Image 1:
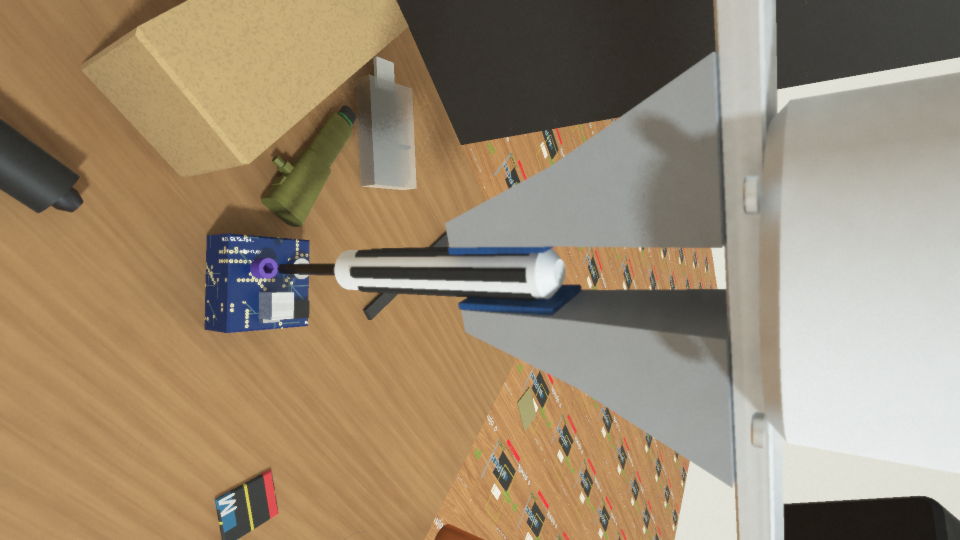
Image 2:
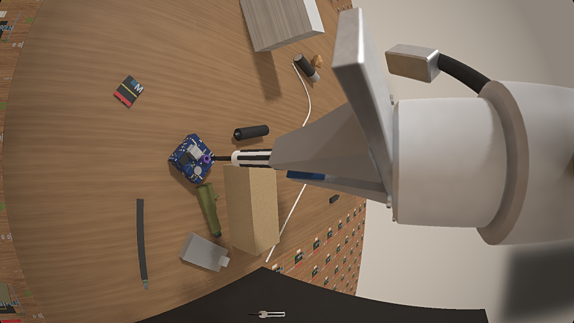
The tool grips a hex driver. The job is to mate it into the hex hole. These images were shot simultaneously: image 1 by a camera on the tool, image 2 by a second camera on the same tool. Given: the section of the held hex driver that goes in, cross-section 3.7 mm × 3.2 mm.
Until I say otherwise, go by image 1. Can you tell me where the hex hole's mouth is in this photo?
(268, 268)
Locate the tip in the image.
(281, 268)
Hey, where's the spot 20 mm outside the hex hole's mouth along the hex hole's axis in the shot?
(304, 268)
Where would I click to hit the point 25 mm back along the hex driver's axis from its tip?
(330, 269)
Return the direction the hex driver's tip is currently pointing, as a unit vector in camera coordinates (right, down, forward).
[-0.82, -0.01, 0.57]
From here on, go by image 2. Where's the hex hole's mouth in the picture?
(206, 158)
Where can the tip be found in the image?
(211, 158)
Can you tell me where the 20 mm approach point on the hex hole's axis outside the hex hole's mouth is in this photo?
(220, 158)
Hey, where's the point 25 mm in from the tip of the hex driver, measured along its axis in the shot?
(229, 158)
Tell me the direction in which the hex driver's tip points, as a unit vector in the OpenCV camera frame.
[-0.81, -0.01, 0.58]
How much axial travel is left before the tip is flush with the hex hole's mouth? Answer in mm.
7.9 mm
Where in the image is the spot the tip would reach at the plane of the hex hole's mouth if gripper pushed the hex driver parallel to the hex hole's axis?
(206, 158)
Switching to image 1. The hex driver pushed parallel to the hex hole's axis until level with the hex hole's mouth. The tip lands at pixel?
(268, 268)
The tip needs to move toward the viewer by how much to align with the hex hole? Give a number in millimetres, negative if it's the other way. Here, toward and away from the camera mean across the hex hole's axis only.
-0.1
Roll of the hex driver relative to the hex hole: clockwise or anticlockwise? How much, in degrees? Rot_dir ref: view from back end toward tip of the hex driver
0°
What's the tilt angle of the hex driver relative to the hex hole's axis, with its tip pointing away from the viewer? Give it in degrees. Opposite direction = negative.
0
